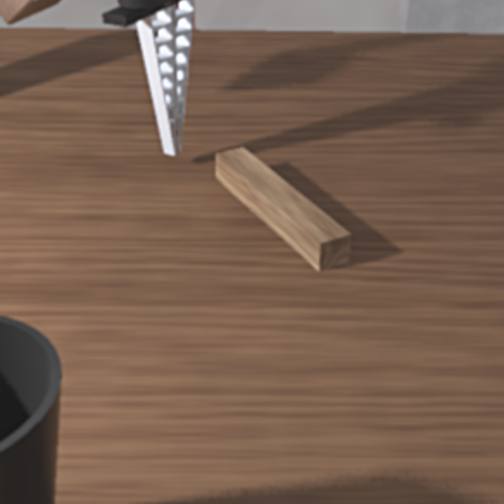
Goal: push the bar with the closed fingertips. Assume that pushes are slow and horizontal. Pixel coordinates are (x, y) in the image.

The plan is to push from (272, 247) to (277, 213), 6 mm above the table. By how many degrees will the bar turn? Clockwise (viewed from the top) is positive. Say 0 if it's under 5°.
-13
